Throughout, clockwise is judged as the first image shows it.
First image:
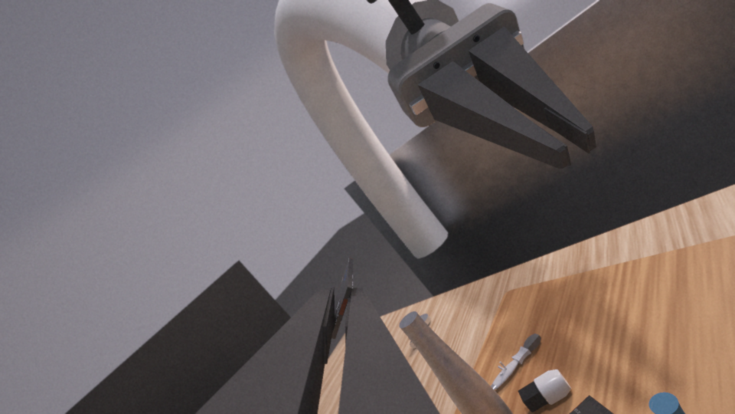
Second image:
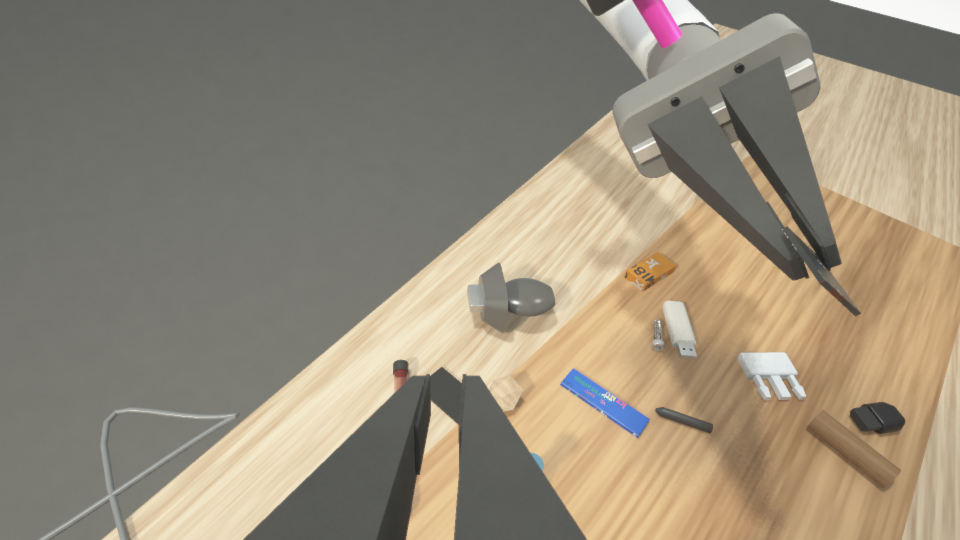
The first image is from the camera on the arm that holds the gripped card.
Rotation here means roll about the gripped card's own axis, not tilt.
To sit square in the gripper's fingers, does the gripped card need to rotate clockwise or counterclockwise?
Counterclockwise
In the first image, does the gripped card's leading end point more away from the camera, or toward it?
Away
